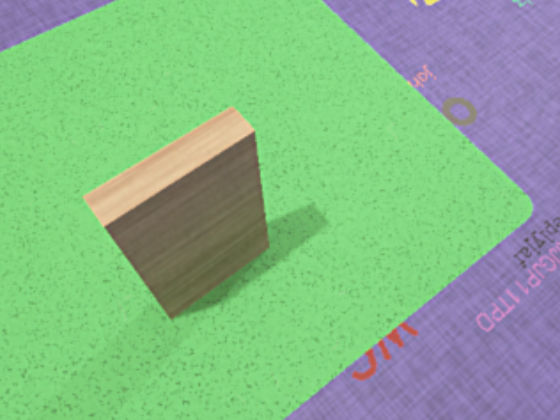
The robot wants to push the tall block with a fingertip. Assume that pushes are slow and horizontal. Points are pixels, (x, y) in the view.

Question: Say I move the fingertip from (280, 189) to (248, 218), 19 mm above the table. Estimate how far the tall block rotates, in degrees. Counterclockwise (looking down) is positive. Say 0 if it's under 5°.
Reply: 0
